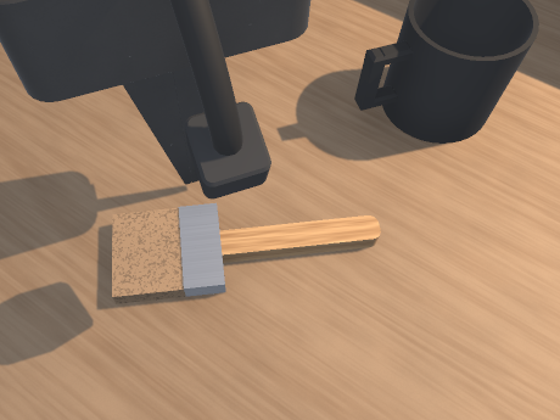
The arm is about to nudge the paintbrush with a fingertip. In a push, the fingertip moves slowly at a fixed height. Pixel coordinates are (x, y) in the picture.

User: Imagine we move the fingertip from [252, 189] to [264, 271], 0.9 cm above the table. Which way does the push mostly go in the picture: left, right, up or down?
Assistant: down

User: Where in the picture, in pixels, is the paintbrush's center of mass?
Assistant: [214, 247]

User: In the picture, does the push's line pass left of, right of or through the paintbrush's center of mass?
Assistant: Right of it

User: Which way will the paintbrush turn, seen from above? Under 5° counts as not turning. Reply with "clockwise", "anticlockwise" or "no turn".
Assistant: clockwise
